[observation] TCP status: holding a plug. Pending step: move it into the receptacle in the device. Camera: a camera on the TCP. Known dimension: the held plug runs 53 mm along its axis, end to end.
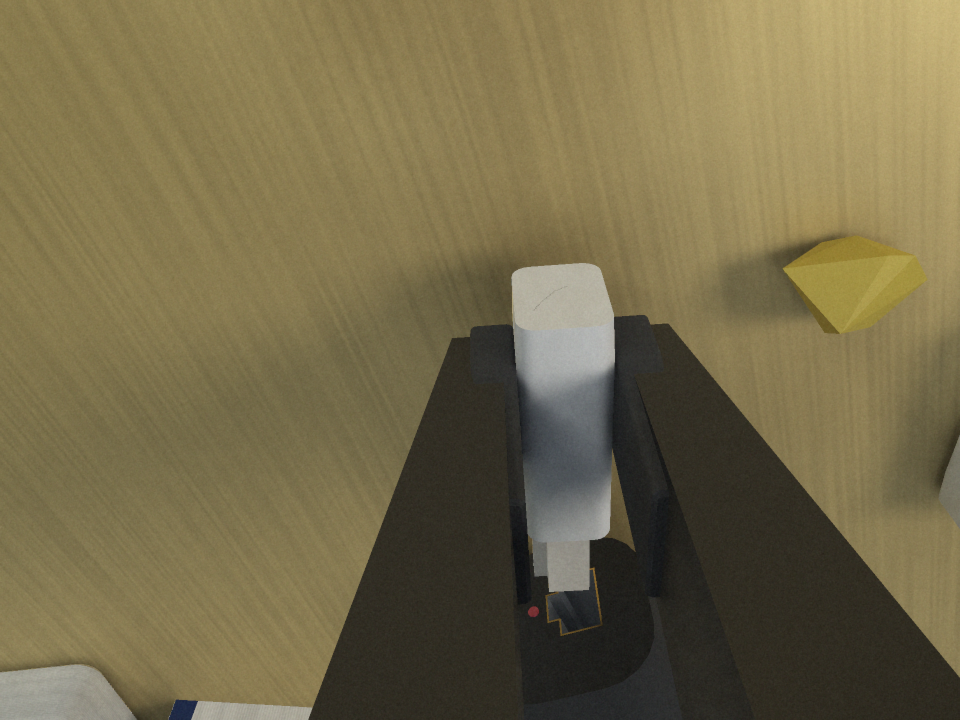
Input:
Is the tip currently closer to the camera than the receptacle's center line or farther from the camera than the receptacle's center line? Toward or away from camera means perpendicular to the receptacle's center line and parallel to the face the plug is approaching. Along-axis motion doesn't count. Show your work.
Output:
Tip at [565, 563], receptacle at [578, 600]
Gap along the axis ≈ 11.1 mm
Pushed straight in, it lands at [586, 603]
Its miss has a component of 6.3 px closer to the camera
Scale that way ≈ 4.49 px/mm
Offset = 6.3 / 4.49 = 1.4 mm
Answer: Closer
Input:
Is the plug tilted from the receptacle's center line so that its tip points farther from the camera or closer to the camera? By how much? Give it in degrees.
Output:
7° farther
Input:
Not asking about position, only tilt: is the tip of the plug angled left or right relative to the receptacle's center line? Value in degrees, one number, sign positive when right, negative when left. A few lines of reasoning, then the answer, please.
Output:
Tip at [565, 563]
50 mm back along its center line: [560, 314]
If it were straight, that would be at [442, 333]
The difference has a component of 110.6 px right
At about 7.38 px/mm, that's 110.6 / 7.38 = 15.0 mm
Its rear end leans asin(15.0 / 50) = 17° that way, so its tip points left
Answer: -17
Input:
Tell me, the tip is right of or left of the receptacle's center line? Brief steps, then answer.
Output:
Tip at [565, 563], receptacle at [578, 600]
Gap along the axis ≈ 11.1 mm
Pushed straight in, it lands at [586, 603]
Its miss has a component of 6.6 px right
Scale that way ≈ 5.56 px/mm
Offset = 6.6 / 5.56 = 1.2 mm
Answer: Right
